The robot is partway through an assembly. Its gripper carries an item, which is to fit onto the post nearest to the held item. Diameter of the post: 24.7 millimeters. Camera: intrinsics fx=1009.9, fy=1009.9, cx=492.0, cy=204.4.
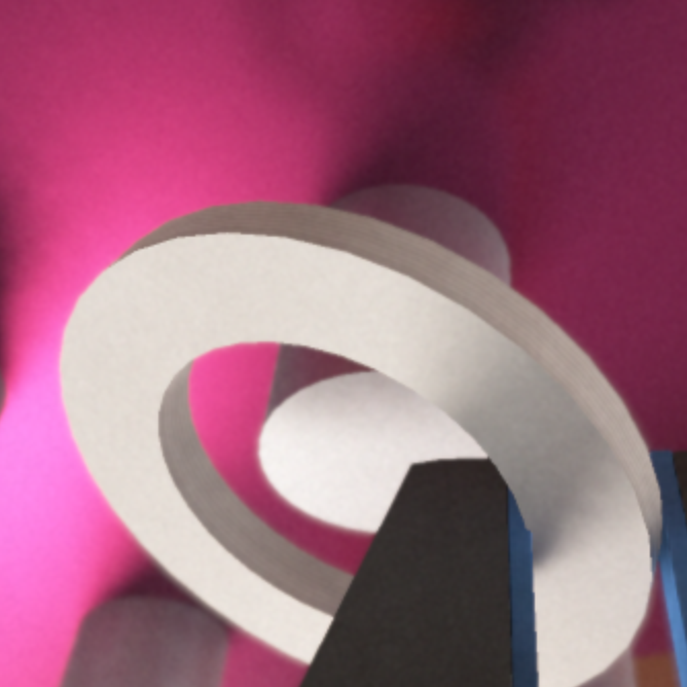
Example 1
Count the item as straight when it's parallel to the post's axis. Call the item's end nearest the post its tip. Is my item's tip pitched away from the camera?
Yes.
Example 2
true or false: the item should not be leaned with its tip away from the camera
true
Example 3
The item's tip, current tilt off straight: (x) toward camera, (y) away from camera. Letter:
y
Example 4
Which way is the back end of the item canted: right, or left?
It's canted left.
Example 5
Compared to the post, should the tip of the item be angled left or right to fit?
Left.
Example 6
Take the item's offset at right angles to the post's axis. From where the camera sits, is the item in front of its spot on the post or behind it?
in front
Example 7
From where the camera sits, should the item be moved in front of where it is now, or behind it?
behind
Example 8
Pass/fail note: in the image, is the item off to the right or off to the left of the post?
Off to the left
